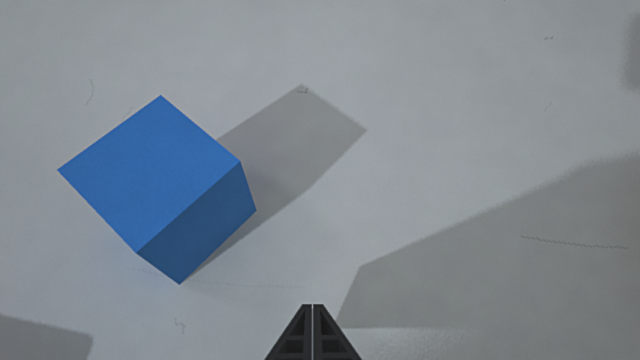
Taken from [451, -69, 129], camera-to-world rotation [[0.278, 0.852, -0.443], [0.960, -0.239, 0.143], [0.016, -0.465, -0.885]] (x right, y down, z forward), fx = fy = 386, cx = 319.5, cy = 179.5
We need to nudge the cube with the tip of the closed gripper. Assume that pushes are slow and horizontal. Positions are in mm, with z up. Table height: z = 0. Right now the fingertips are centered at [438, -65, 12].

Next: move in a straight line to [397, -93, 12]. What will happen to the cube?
It slides along with almost no turn.

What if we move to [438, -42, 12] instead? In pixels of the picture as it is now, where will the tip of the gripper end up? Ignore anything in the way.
[387, 304]

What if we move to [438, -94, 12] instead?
[211, 358]

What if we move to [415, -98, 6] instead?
[192, 288]

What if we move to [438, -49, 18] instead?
[370, 307]

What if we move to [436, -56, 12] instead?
[342, 310]
